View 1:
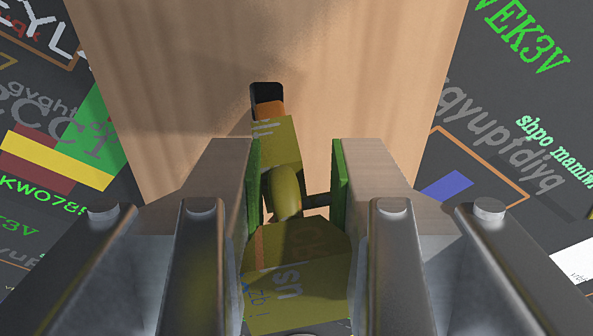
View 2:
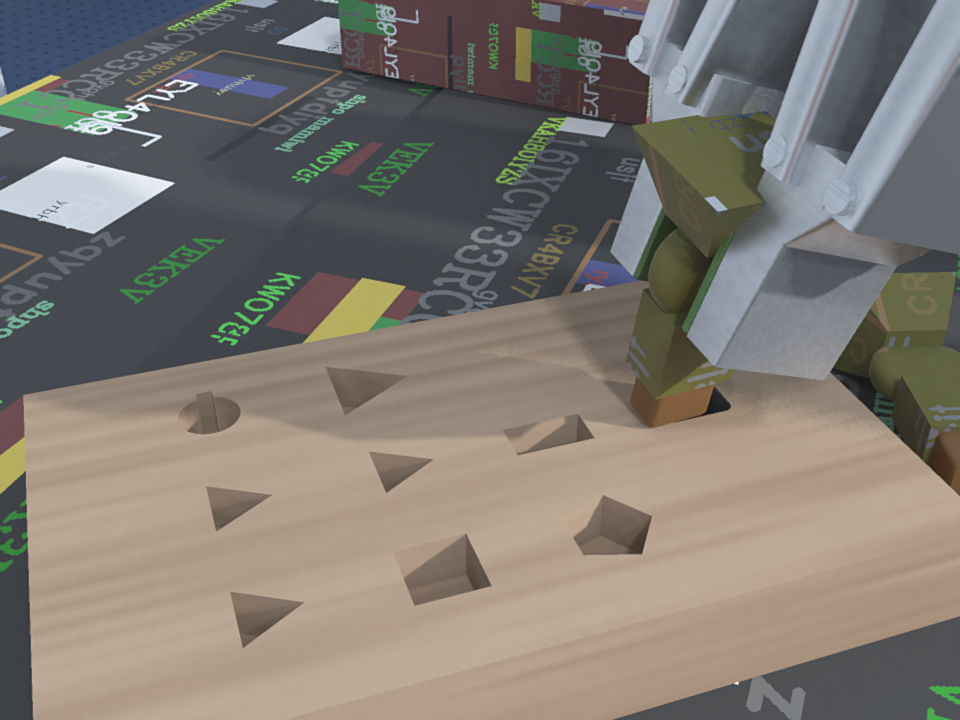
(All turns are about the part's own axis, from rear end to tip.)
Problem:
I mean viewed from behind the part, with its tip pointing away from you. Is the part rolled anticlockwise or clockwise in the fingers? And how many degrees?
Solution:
6 deg anticlockwise
